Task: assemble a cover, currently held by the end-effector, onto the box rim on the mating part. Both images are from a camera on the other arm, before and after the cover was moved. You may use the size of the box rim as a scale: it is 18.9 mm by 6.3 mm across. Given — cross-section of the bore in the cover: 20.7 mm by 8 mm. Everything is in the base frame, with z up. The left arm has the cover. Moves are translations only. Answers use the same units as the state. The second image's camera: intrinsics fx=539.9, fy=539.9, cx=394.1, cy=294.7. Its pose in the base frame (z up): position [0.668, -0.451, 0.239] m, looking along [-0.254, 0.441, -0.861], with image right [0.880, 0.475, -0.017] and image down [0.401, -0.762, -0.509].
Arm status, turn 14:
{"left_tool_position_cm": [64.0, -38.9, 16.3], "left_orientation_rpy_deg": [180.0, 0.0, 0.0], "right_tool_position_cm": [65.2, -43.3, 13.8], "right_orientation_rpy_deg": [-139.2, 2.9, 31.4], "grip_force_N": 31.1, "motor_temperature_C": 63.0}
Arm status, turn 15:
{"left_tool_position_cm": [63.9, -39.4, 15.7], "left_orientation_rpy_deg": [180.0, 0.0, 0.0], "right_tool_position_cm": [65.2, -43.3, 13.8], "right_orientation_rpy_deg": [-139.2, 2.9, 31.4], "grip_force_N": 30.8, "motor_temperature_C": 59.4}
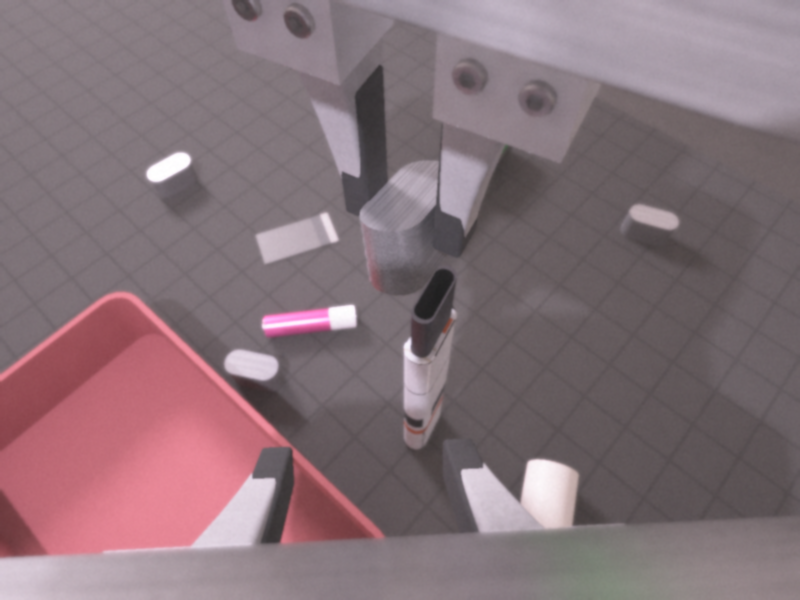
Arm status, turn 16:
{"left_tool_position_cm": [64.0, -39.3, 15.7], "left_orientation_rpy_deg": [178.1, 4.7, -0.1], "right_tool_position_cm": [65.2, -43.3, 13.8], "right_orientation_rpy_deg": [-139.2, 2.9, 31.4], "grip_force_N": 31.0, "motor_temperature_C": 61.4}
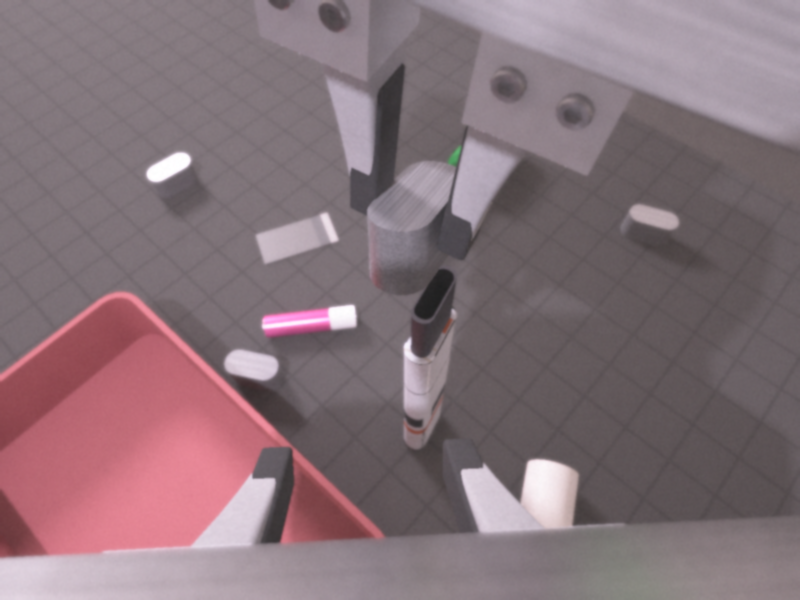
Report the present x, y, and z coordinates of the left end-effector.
[64.0, -39.3, 15.7]
